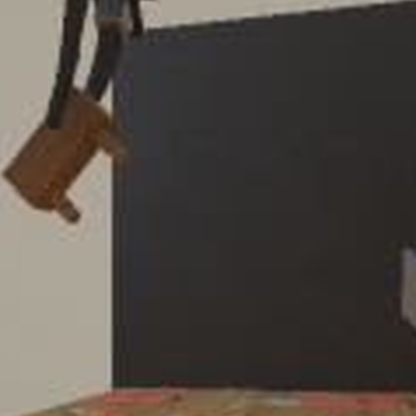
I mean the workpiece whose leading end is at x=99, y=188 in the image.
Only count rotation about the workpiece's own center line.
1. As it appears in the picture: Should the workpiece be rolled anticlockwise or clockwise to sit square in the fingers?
clockwise
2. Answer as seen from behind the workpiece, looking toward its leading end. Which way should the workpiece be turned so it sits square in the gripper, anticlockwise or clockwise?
anticlockwise
